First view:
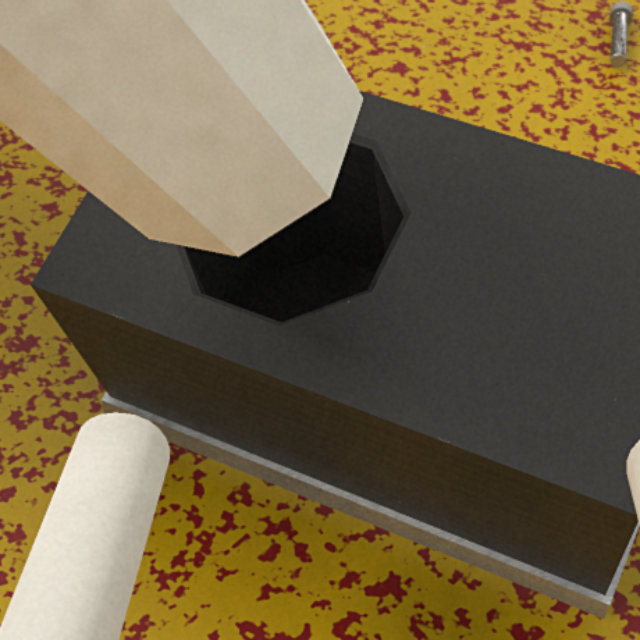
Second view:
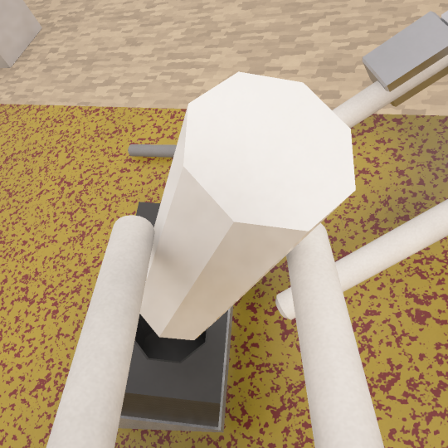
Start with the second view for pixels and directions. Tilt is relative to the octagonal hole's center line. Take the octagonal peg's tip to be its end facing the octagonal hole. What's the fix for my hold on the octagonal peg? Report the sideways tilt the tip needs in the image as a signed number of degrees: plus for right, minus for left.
9.4°

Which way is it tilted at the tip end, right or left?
left

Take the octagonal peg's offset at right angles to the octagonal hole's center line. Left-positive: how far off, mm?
-5 mm

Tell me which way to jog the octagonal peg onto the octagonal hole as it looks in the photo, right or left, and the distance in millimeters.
Left, 5 millimeters

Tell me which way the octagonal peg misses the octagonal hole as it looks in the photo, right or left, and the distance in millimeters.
Right, 5 millimeters

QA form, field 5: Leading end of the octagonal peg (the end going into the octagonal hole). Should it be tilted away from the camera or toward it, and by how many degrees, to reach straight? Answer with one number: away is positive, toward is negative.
-12.8°

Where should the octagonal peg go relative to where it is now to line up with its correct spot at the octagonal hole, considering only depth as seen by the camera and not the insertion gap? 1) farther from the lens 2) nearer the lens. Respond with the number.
1
